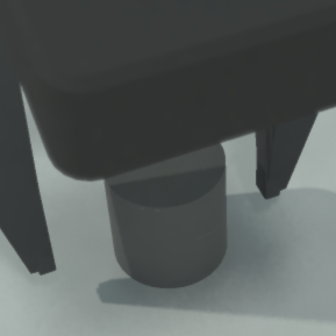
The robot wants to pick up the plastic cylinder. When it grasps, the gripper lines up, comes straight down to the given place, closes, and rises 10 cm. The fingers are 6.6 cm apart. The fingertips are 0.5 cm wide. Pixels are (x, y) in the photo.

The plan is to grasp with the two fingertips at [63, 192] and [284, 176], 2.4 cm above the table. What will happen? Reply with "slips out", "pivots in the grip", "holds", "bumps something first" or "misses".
holds
